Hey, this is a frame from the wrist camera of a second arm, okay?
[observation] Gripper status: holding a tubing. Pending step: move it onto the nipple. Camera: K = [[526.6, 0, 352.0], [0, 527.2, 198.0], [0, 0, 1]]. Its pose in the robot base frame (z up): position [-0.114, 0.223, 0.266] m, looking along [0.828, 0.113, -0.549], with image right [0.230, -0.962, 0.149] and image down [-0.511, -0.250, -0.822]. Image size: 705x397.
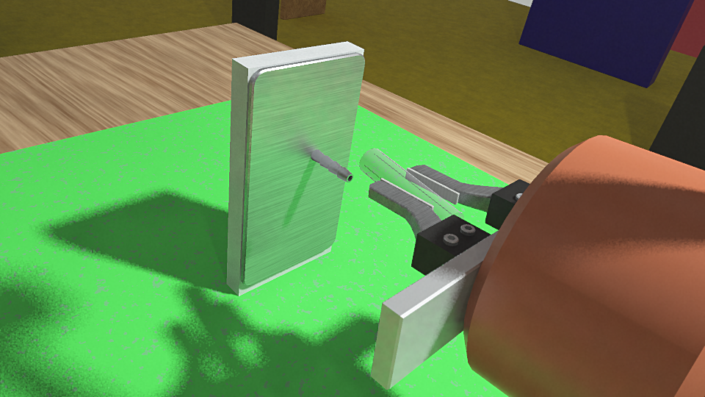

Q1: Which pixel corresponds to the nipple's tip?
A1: (350, 178)
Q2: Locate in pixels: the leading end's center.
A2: (370, 160)
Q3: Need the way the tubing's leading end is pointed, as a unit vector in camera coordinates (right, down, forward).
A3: [-0.55, -0.51, 0.66]
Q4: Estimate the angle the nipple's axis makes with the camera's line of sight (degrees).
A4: 56
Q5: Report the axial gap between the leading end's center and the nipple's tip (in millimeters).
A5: 18.6
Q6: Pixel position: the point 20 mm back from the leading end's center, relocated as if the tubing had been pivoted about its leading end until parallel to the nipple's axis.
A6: (409, 185)
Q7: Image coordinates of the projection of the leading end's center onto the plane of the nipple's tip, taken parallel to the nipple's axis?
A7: (336, 139)
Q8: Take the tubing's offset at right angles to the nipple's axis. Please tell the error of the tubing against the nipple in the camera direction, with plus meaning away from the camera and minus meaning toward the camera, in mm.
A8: -22.9 mm
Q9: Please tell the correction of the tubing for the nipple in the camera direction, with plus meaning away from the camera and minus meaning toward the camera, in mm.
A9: +22.9 mm
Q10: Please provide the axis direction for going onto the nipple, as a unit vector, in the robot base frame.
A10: [0.54, 0.84, 0.00]
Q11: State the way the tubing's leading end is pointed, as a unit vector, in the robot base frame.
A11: [0.68, 0.74, -0.02]
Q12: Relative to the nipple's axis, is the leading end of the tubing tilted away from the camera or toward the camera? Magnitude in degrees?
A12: 9 degrees away
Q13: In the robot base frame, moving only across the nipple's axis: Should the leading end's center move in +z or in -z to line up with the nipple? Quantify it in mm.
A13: 22.2 mm -z
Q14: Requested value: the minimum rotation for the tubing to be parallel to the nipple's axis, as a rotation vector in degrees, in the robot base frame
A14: [1, -1, 10]
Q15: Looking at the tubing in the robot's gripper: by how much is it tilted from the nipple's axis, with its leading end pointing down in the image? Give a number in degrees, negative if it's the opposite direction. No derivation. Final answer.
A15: -5
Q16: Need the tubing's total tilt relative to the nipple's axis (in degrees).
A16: 10
